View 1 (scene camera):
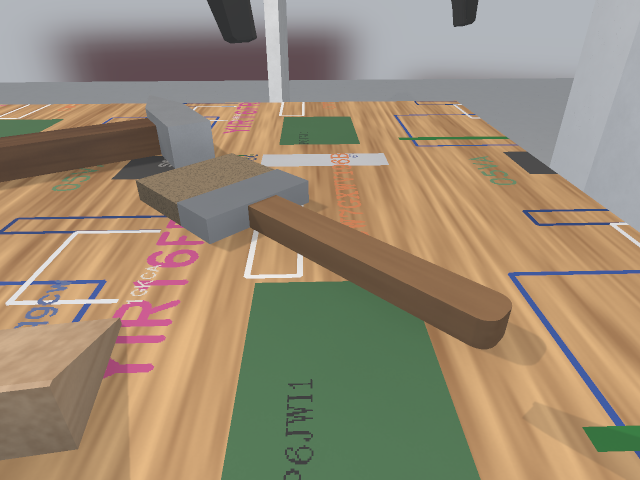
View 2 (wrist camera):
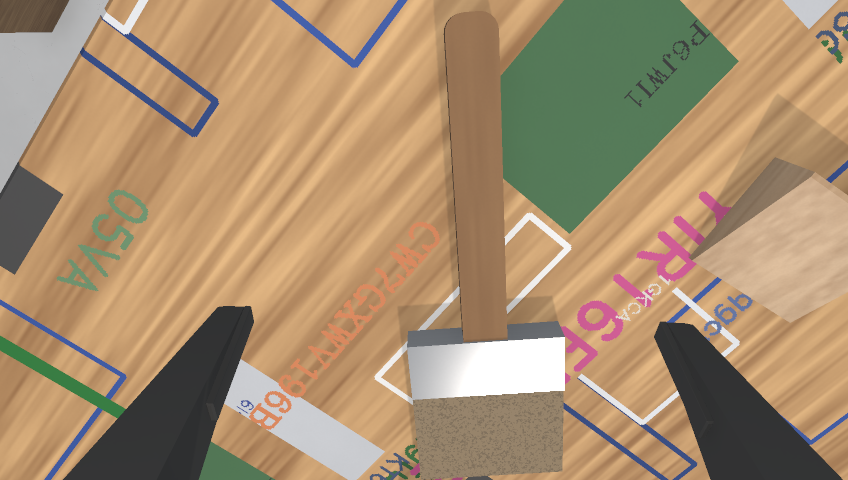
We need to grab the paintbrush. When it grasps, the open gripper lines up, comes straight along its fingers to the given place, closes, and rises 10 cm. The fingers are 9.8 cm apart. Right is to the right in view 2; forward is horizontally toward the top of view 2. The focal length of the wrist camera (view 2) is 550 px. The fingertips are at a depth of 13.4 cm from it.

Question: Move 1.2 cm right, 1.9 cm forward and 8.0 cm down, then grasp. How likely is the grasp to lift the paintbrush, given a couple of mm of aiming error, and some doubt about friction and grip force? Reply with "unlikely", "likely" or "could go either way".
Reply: could go either way

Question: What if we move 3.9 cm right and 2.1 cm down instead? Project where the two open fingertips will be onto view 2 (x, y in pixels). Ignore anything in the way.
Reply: [417, 276] and [767, 290]

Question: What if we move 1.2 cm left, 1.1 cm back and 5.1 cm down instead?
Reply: [266, 268] and [557, 279]

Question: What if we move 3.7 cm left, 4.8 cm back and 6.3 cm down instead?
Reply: [218, 344] and [476, 353]

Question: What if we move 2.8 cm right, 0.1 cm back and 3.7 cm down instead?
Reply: [380, 258] and [698, 270]

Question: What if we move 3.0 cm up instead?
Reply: [205, 388] and [714, 406]

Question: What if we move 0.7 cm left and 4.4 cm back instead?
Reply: [245, 456] and [606, 468]

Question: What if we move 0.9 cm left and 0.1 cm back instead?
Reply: [215, 316] and [618, 331]

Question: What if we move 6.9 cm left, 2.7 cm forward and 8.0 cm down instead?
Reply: [118, 140] and [390, 151]
